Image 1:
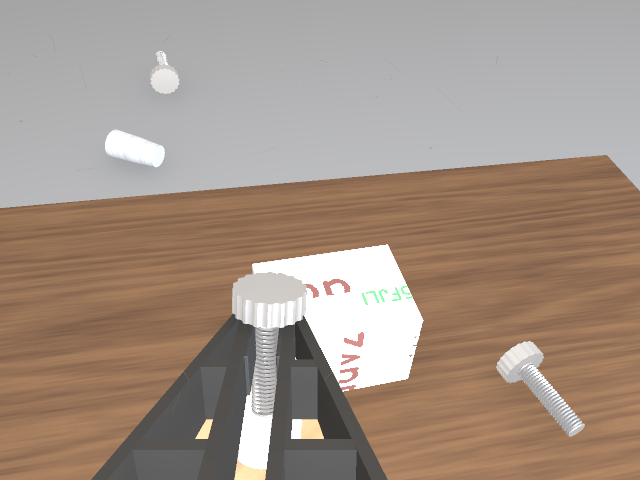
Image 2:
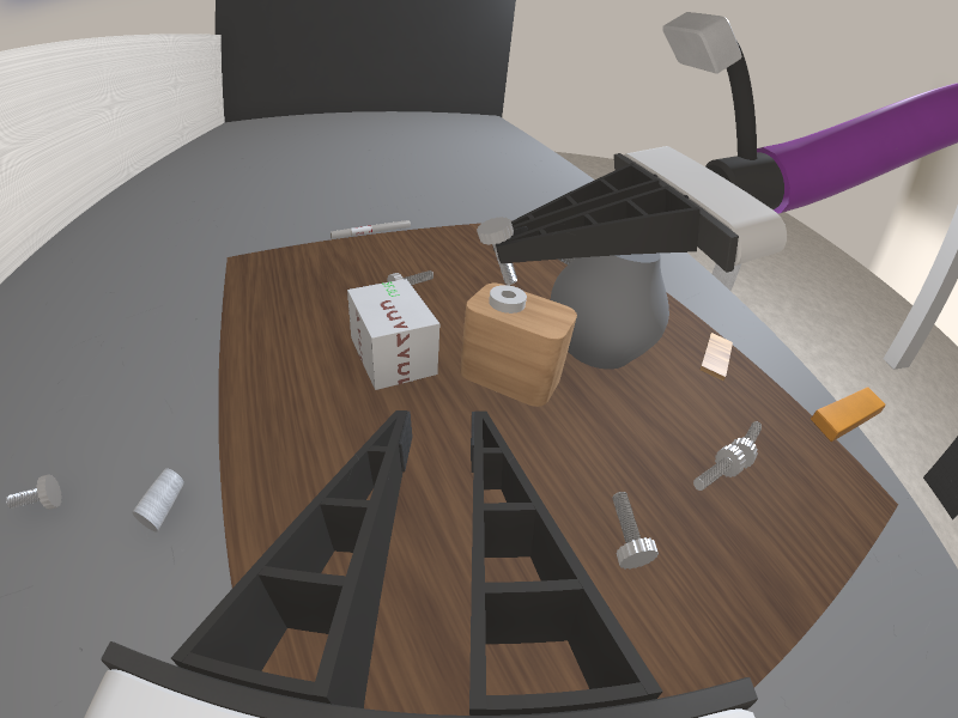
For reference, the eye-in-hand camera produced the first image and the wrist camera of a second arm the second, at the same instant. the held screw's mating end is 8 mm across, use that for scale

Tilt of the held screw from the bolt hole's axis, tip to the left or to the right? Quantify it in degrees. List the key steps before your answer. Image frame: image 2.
Tip at [511, 281]
30 mm back along its center line: [497, 237]
If it were straight, that would be at [518, 234]
The difference has a component of 20.0 px to the left
At about 1.81 px/mm, that's 20.0 / 1.81 = 11.0 mm
Its tail end leans asin(11.0 / 30) = 22° that way, so its tip points to the right
=> right, 22 degrees

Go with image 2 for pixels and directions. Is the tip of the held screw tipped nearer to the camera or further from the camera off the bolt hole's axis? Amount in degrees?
further, 7 degrees
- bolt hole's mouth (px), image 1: [263, 422]
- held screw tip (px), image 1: [265, 409]
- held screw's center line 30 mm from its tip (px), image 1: [268, 313]
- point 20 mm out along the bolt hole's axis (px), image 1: [262, 384]
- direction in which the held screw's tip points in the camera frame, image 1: [-0.06, 0.93, 0.36]
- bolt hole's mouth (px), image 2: [508, 294]
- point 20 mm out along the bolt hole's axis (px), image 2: [512, 264]
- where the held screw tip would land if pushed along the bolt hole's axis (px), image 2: [509, 293]
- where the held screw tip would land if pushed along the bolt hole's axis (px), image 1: [265, 424]
